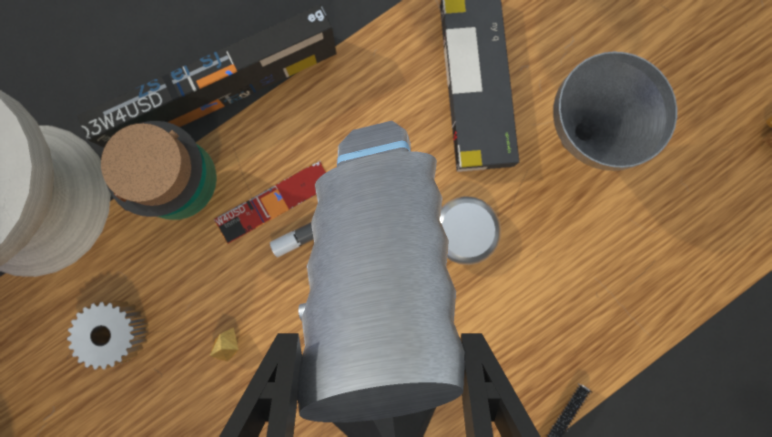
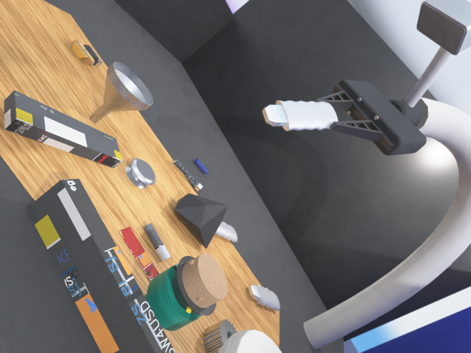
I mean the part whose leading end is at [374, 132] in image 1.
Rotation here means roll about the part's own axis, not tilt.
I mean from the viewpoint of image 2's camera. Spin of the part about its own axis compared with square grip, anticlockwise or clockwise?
Clockwise
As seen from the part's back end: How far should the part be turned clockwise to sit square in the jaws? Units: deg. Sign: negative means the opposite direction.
16
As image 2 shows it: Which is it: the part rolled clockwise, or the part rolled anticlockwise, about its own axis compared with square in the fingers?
Clockwise
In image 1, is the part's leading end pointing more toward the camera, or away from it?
Away
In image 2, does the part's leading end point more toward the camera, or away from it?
Toward
